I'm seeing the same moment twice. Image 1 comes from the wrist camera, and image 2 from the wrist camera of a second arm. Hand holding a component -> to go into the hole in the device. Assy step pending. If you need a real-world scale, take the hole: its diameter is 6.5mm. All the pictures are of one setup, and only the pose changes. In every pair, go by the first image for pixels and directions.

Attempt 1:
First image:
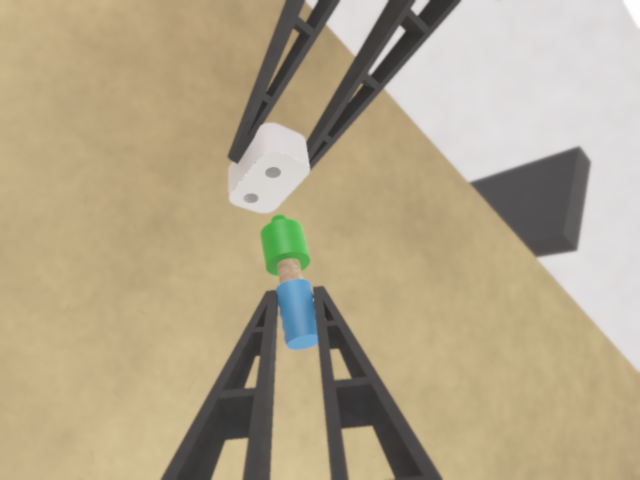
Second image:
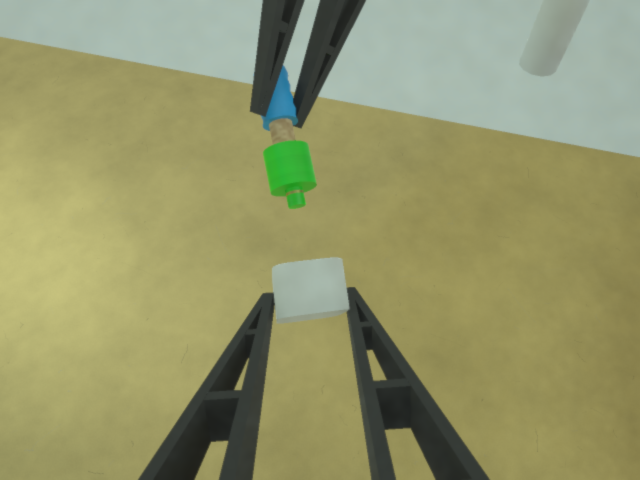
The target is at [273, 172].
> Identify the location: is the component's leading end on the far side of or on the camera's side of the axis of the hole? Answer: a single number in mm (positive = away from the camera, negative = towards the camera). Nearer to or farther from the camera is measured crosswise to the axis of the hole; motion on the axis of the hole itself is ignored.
3.2
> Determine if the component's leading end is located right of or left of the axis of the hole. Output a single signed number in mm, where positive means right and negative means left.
0.6
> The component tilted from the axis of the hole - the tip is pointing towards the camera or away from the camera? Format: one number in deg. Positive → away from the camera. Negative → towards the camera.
0
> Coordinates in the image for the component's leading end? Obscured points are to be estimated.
[278, 219]
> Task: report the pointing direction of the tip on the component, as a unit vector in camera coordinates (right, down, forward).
[-0.22, -0.80, 0.55]

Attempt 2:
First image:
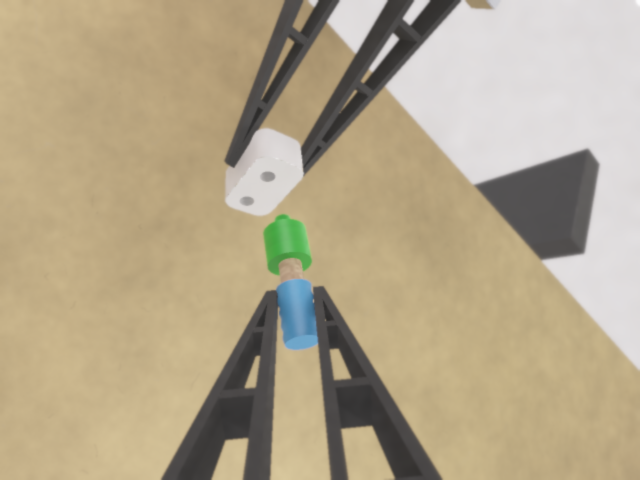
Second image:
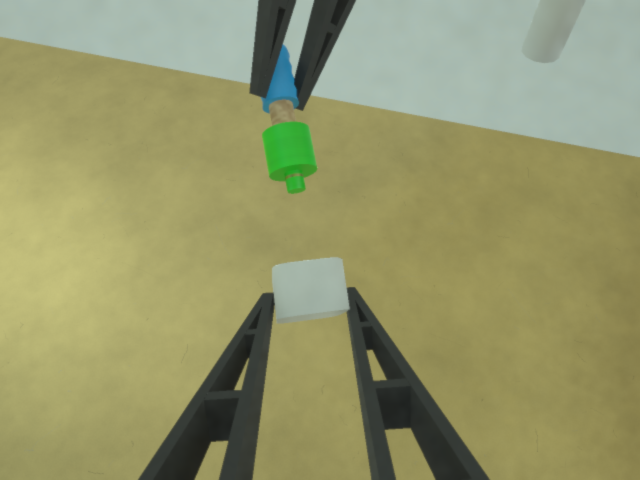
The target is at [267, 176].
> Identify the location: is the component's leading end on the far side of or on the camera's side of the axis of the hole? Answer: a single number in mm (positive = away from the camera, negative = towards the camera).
-2.6
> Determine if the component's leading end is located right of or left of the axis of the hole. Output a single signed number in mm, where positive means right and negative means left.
4.7
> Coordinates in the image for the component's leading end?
[282, 218]
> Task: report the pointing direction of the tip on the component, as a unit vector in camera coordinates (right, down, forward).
[-0.18, -0.81, 0.56]

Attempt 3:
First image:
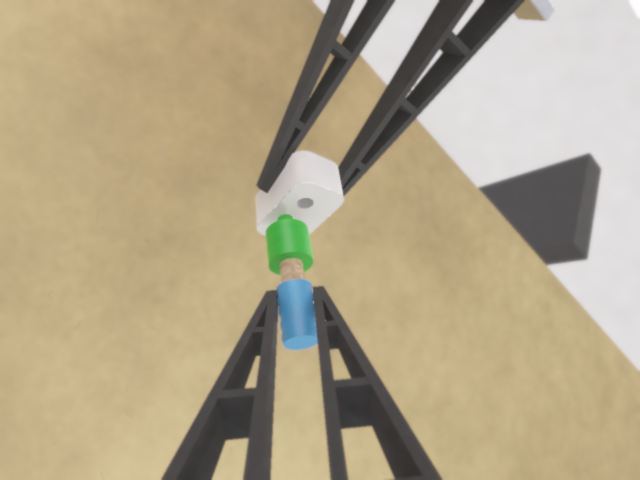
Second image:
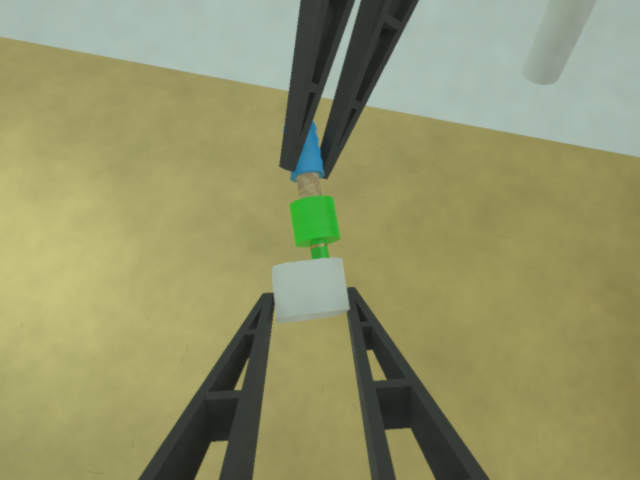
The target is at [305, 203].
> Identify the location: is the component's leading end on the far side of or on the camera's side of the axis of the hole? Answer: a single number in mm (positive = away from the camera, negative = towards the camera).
4.3
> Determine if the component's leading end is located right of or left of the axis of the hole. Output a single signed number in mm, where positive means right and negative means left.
-8.2
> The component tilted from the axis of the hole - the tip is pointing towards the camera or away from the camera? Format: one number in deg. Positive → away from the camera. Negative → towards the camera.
0
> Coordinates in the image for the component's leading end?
[285, 218]
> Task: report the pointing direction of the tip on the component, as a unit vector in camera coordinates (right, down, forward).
[-0.15, -0.81, 0.57]

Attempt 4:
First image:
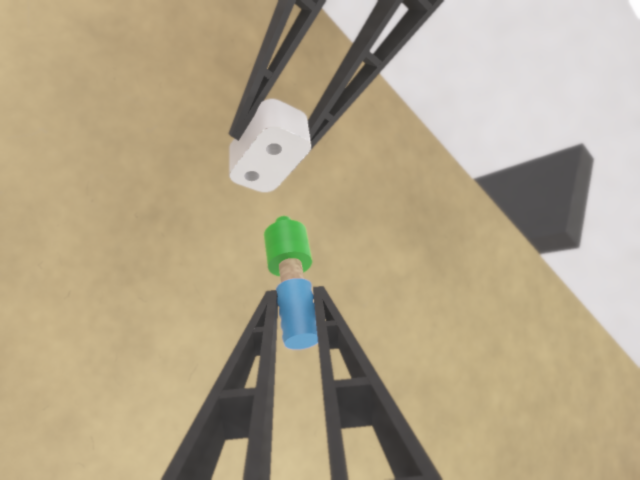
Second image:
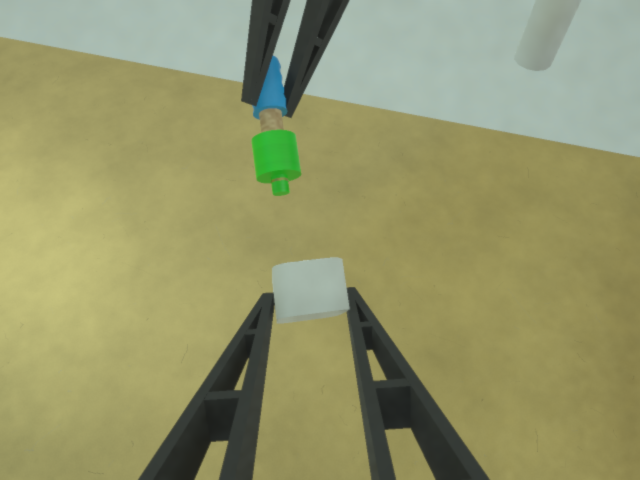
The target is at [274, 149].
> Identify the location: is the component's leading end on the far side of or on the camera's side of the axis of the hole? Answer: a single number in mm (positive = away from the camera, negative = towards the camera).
10.4
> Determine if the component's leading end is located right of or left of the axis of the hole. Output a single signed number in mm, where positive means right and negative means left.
1.1
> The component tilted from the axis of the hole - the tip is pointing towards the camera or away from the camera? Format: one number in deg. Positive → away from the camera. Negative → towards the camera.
2
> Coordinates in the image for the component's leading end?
[283, 220]
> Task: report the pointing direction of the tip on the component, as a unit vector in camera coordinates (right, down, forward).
[-0.18, -0.79, 0.59]
